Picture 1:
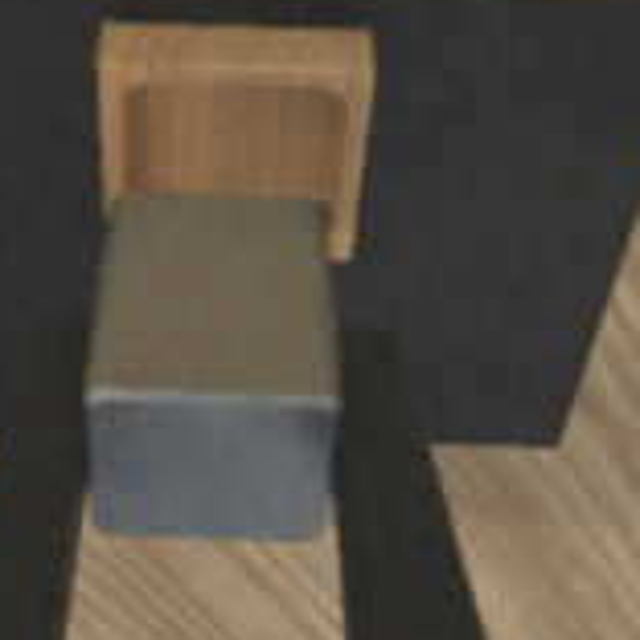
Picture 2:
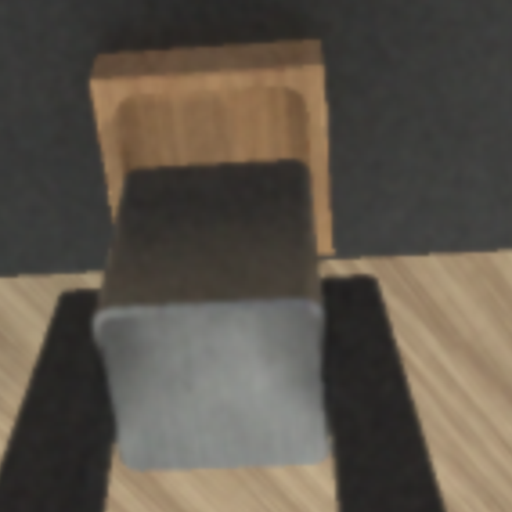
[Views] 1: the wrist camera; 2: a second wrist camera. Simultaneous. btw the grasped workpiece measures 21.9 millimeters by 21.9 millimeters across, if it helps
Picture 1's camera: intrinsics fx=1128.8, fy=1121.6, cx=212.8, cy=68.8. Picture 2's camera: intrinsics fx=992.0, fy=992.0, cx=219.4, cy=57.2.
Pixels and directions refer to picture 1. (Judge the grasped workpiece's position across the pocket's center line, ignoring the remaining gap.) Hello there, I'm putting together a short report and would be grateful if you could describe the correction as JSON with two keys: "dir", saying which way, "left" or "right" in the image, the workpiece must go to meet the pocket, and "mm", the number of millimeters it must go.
{"dir": "right", "mm": 1.4}
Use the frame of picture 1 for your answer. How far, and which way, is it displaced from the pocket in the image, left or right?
1.4 mm left
